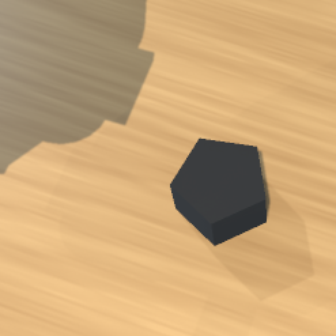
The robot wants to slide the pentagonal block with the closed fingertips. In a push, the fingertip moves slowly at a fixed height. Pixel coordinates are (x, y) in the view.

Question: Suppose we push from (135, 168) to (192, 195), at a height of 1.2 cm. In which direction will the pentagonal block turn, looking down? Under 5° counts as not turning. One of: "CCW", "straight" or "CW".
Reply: CCW
